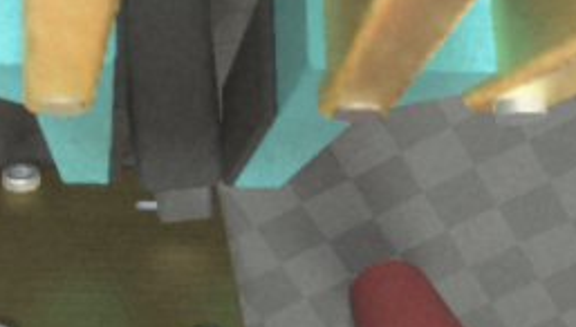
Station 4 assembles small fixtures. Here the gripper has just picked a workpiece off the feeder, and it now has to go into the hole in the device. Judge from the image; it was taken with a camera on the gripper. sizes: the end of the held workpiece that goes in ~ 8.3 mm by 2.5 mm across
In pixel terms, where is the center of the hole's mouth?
(162,206)
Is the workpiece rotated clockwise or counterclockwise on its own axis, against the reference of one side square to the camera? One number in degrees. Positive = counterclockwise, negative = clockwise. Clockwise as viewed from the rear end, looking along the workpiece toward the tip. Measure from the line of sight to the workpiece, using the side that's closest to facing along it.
0
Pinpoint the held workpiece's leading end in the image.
(186,216)
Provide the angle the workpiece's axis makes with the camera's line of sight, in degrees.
57
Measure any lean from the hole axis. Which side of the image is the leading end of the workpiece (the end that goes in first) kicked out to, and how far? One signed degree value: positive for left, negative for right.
-9°
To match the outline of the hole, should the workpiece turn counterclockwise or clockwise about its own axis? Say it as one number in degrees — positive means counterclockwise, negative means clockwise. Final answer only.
0
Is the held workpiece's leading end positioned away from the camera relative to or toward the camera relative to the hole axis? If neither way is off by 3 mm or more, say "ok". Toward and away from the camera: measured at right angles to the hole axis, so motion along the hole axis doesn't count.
Toward
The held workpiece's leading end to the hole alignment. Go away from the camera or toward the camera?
Away
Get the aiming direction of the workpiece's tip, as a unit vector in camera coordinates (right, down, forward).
[0.17, 0.88, 0.44]
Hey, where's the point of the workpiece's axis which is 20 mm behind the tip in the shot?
(172,97)
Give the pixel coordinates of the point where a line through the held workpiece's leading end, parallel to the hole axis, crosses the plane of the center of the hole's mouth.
(185,230)
